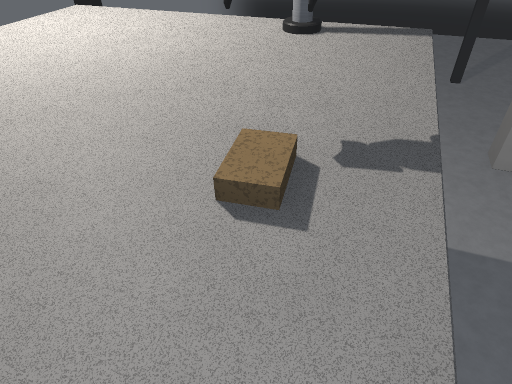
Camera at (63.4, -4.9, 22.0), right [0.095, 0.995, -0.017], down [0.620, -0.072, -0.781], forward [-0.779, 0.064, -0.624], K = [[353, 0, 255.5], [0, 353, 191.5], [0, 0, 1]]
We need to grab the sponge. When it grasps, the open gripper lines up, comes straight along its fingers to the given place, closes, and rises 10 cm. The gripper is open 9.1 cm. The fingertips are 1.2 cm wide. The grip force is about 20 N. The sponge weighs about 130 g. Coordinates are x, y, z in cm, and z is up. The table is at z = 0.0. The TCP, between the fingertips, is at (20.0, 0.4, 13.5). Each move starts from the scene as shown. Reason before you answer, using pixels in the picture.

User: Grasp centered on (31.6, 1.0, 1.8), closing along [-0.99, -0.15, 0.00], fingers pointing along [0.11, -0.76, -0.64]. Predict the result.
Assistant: Open fingertips: (274, 131) and (300, 175)
Their height above the table: 1.8 cm
Way in: clear.
The fingers overlap it by 1.9 cm from their tips.
They meet a corner or a slope.
That's too steep for friction to hold.
Answer: It slips out as the fingers close.

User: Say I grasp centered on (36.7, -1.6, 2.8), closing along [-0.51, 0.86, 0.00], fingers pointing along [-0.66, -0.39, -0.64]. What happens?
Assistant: Open fingertips: (226, 191) and (304, 156)
Their height above the table: 2.8 cm
Way in: clear.
The fingers overlap it by 0.6 cm from their tips.
They meet a corner or a slope.
That's too steep for friction to hold.
Answer: It slips out as the fingers close.

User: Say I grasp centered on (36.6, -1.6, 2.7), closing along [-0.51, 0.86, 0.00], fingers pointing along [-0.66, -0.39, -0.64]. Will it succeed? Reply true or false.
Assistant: Open fingertips: (226, 191) and (303, 157)
Their height above the table: 2.7 cm
Way in: clear.
The fingers overlap it by 0.8 cm from their tips.
They meet a corner or a slope.
That's too steep for friction to hold.
Answer: false

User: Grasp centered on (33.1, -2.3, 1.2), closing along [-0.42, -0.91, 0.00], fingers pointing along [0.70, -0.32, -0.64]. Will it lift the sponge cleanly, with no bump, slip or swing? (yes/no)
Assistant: Open fingertips: (216, 158) and (299, 173)
Their height above the table: 1.2 cm
Way in: clear.
The fingers overlap it by 3.1 cm from their tips.
Width at the pads: 6.5 cm
Once gripped, the pads press on it about 5° from head-on.
Weight: about 130 g
Center of mass: (259, 165)
The pads can hold that.
Answer: yes
